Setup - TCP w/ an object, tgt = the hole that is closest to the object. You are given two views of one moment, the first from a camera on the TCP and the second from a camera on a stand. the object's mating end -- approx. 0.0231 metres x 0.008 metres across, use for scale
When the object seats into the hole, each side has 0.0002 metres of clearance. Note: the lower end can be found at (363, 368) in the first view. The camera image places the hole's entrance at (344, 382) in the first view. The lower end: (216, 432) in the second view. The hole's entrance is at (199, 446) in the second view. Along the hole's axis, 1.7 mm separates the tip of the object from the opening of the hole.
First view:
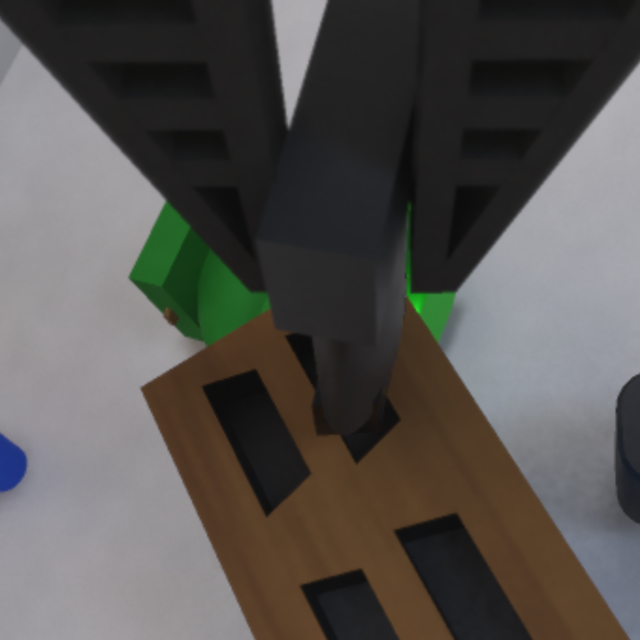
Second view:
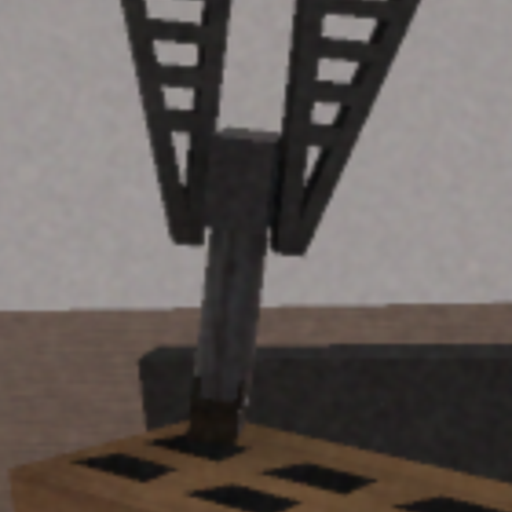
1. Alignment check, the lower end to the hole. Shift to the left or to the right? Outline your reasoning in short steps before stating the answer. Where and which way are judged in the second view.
Lower end at (216, 432), hole at (199, 446)
Gap along the axis ≈ 1.7 mm
Pushed straight in, it lands at (218, 442)
Its miss has a component of 19.1 px to the right
Scale that way ≈ 6.02 px/mm
Offset = 19.1 / 6.02 = 3.2 mm
Final answer: left
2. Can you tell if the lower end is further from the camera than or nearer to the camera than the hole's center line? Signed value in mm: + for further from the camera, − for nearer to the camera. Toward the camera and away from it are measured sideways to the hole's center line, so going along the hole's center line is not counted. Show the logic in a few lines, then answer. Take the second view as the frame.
The second view: lower end at (216, 432), hole at (199, 446)
The first view: lower end at (363, 368), hole at (344, 382)
Let g be the gap along the axis, d the offset away from the second view's camera, and s the offset to the right in the second view
s ≈ 3.2 mm
In the second view it looks 2.0 mm out along the axis: 0.97 g + 0.24 d = 2.0
In the first view it looks 0.1 mm out along the axis: 0.47 g + 0.72 d - 0.51 s = 0.1
Solving: g = 1.7 mm, d = 1.3 mm
Final answer: 1.3
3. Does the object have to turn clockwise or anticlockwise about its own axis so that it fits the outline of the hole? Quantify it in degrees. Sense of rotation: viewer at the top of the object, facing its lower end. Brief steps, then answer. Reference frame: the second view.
Across its lower end, its midline runs from (194, 429) to (239, 435)
Matched to the hole, that would run from (198, 432) to (235, 432)
So it's rolled about 39° clockwise
Final answer: 39° anticlockwise
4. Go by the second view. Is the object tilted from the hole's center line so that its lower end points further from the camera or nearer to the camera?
nearer
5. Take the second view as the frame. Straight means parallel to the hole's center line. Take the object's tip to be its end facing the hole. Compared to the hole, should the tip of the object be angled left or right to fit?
Right.
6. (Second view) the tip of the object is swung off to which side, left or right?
left
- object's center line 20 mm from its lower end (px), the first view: (360, 291)
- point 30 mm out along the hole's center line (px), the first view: (272, 275)
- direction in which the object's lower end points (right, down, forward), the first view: [0.02, 0.37, 0.93]
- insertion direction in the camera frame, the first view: [0.25, 0.32, 0.91]
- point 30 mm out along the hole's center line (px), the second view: (178, 269)
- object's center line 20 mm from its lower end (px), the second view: (230, 313)
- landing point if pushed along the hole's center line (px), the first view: (366, 373)
